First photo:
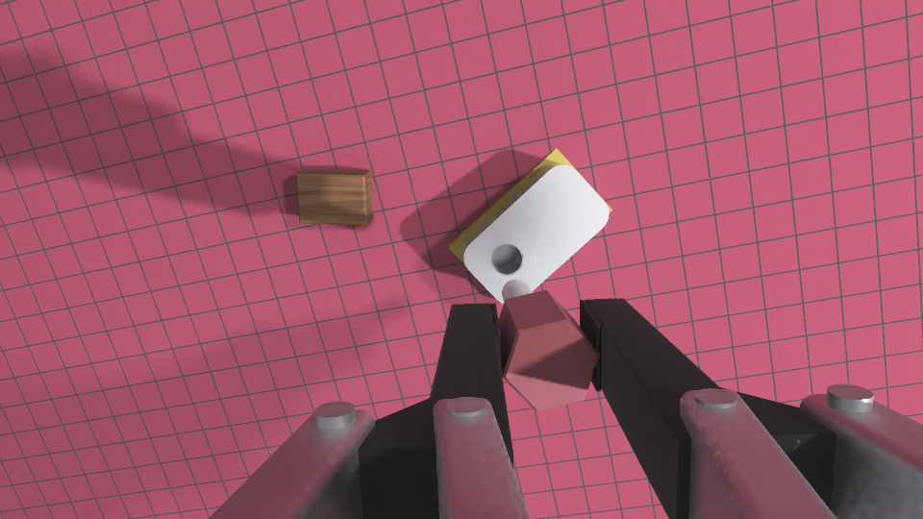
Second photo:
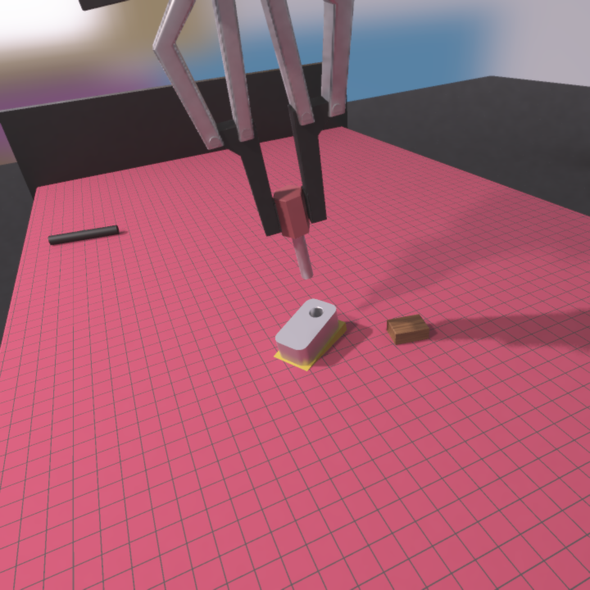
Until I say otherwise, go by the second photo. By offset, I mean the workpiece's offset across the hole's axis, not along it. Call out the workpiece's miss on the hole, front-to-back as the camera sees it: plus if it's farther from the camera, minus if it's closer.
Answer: +3.4 mm
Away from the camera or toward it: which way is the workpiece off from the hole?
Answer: away
